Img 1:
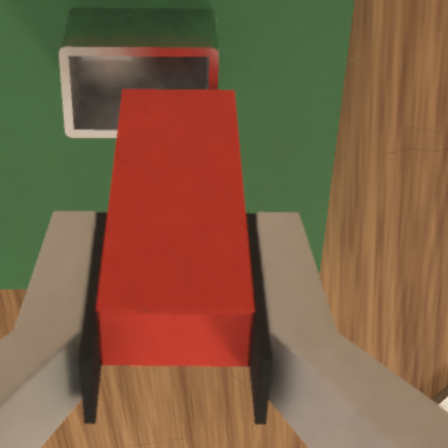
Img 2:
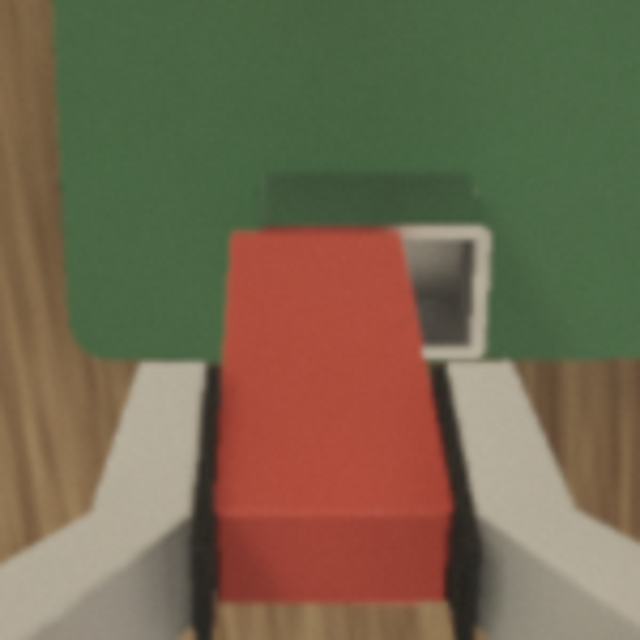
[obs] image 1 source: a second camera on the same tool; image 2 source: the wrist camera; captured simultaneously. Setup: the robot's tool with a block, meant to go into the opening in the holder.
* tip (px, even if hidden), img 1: x=178, y=113
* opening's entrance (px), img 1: x=139, y=94
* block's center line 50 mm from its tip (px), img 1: x=175, y=293
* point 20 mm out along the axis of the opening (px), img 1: x=135, y=152
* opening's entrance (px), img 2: x=372, y=294
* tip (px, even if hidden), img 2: x=315, y=268
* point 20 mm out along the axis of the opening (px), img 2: x=382, y=375
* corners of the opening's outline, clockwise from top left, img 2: x=271, y=239, x=476, y=239, x=470, y=347, x=271, y=347
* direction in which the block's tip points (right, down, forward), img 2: [-0.04, -0.33, 0.94]
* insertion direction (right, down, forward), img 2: [-0.03, -0.34, 0.94]
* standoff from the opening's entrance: 0 mm
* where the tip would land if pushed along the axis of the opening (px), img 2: x=315, y=267
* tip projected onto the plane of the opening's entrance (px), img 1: x=178, y=112

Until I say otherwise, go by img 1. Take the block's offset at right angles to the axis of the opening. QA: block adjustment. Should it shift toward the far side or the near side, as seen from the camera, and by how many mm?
Near side, 3 mm

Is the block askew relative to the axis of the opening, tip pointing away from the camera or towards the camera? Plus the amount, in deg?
towards, 0.4°
